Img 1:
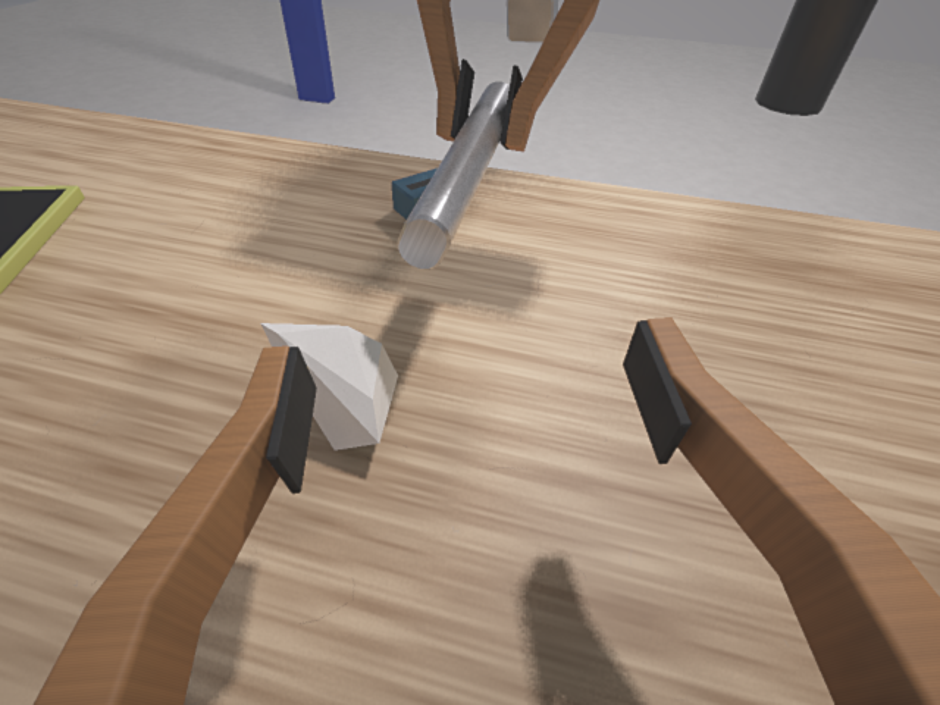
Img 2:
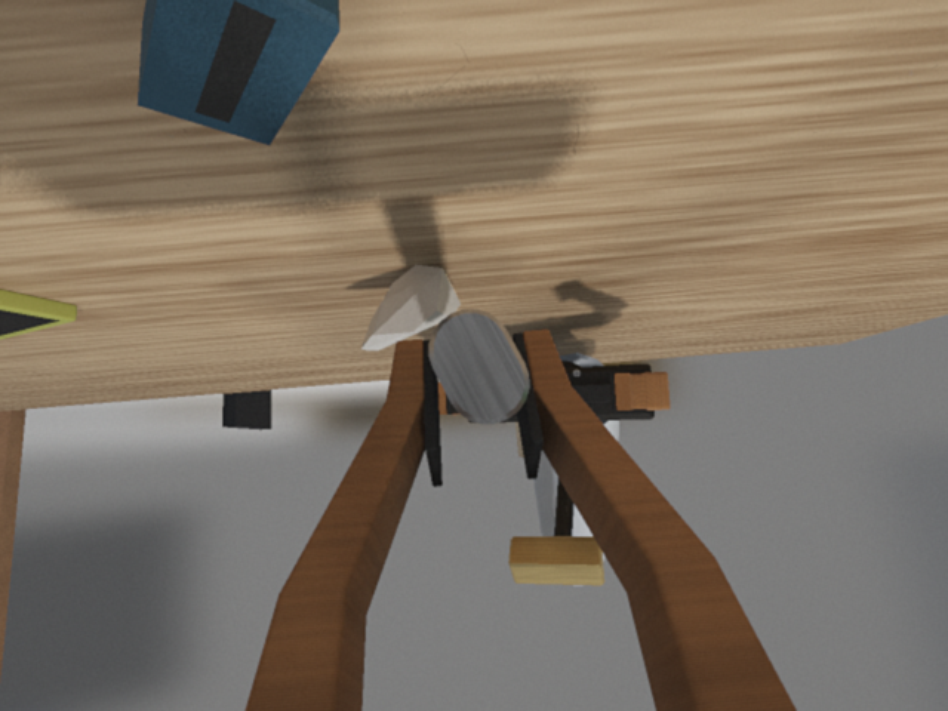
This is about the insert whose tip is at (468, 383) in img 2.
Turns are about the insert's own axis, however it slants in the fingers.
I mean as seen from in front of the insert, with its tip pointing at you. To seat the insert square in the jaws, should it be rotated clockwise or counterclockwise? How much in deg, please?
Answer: counterclockwise, 23°
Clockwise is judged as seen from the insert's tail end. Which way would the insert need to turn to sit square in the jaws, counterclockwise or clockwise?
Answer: clockwise
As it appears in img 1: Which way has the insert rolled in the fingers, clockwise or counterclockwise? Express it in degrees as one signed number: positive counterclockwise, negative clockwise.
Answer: -23
